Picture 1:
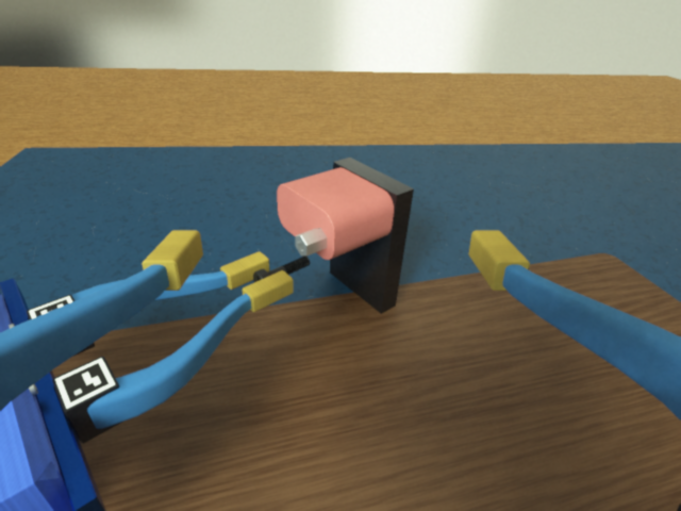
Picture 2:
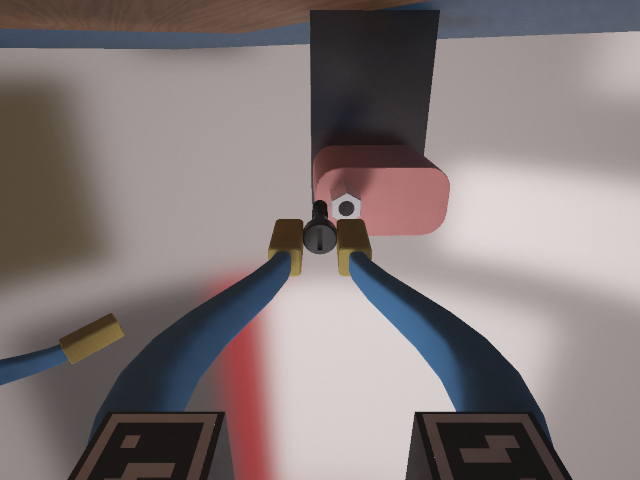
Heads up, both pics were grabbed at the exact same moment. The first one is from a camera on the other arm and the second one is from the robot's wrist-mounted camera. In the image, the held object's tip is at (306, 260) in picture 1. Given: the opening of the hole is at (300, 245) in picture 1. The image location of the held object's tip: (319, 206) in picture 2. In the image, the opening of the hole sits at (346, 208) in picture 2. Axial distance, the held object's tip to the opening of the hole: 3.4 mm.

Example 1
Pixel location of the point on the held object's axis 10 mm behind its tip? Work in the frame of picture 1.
(291, 267)
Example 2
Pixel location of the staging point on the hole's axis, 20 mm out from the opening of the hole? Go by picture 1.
(269, 257)
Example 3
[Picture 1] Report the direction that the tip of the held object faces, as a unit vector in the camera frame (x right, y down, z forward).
[0.76, -0.35, 0.55]
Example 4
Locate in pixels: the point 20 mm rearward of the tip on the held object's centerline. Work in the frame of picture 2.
(319, 226)
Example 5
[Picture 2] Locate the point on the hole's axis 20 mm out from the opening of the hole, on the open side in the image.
(352, 228)
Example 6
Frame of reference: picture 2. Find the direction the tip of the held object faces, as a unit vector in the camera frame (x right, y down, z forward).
[0.00, -0.42, 0.91]
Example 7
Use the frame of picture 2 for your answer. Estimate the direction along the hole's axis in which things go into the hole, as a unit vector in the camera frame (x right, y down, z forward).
[-0.04, -0.42, 0.91]
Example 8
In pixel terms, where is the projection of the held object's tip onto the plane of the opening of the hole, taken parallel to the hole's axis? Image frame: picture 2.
(319, 203)
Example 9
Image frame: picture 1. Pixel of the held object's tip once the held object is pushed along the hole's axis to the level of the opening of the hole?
(312, 258)
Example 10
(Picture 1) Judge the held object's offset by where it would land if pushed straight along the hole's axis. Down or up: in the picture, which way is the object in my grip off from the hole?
down
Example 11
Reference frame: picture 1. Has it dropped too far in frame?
Yes
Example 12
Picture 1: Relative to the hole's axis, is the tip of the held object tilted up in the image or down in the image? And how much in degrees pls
1.5° up
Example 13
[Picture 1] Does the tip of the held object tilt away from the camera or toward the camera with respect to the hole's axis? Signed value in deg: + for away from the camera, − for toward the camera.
+1.8
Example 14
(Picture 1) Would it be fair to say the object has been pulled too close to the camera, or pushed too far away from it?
pulled
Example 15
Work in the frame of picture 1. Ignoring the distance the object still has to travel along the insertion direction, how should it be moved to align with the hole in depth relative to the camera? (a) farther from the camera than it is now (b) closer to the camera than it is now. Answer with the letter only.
a
